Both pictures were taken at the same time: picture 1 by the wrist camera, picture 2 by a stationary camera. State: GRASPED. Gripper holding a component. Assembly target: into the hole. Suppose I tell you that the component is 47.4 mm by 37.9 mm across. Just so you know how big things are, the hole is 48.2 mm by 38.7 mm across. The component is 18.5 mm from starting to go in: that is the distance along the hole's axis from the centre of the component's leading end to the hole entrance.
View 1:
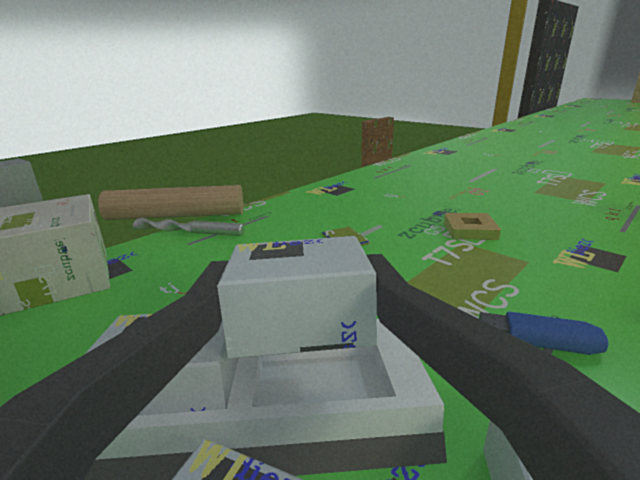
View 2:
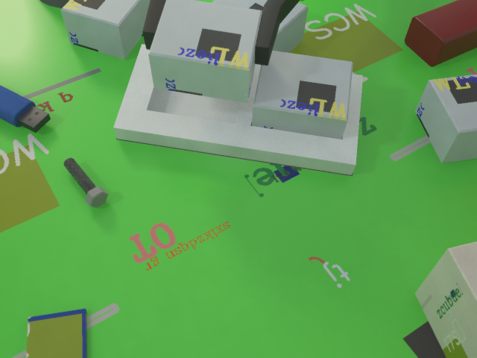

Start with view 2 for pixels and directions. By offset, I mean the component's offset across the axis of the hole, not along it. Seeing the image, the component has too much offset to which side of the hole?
The right

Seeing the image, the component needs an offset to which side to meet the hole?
The left

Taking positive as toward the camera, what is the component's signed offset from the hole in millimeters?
+1.7 mm

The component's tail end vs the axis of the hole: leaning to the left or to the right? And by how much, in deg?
1 degree right

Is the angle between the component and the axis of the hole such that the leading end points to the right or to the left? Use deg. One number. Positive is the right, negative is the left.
-1
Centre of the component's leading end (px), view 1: (302, 324)
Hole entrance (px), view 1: (320, 366)
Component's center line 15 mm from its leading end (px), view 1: (299, 286)
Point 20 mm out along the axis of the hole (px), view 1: (319, 319)
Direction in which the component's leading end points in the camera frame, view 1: [0.06, 0.95, 0.30]
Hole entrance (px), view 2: (198, 87)
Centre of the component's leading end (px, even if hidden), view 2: (208, 67)
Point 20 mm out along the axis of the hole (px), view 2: (196, 63)
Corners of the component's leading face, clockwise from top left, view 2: (172, 34), (257, 47), (245, 102), (156, 88)
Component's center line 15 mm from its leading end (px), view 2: (207, 47)
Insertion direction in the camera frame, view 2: [-0.01, 0.47, 0.88]
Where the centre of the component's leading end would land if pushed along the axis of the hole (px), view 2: (209, 89)
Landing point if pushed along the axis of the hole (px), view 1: (304, 367)
